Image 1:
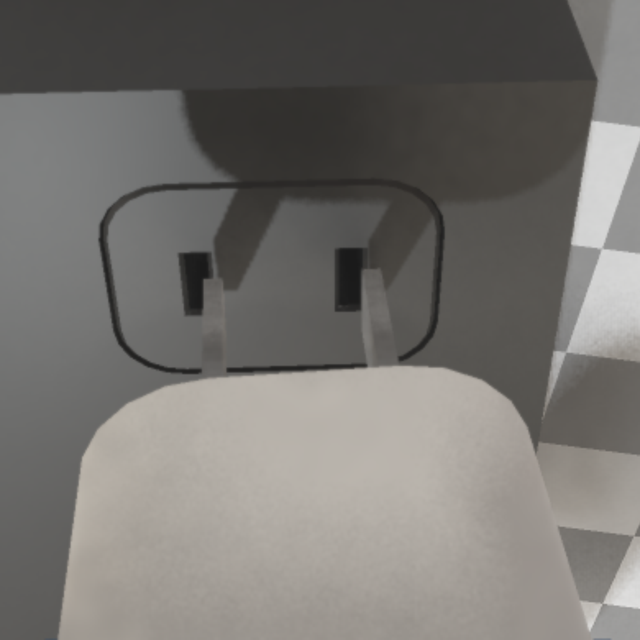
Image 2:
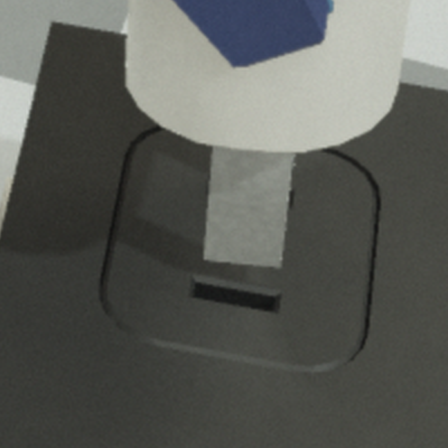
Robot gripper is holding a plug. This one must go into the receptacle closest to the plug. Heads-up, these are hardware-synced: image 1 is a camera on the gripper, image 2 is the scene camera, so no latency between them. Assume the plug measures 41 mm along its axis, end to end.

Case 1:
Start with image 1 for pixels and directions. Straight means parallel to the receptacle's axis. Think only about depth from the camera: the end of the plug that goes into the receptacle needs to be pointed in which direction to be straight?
Toward the camera
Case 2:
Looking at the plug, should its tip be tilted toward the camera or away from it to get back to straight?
toward
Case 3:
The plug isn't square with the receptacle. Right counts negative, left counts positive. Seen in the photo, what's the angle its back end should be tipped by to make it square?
3°
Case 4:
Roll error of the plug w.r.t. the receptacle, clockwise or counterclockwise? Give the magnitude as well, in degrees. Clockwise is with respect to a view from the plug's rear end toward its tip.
0°
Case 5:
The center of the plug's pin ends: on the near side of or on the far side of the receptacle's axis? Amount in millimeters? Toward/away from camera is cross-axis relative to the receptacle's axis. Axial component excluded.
0.0 mm
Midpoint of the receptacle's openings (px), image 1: (274, 282)
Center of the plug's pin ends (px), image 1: (293, 300)
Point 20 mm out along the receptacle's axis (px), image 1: (273, 497)
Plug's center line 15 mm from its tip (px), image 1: (305, 443)
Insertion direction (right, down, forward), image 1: [-0.04, -0.57, 0.82]
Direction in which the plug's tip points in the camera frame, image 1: [-0.08, -0.48, 0.87]
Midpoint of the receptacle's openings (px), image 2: (242, 241)
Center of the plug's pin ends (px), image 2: (249, 212)
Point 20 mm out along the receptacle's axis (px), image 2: (288, 59)
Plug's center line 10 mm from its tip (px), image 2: (258, 117)
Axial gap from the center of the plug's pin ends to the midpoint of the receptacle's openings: 2.0 mm
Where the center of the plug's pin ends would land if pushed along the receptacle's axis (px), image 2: (245, 229)
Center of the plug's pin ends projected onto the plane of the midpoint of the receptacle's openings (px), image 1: (293, 282)
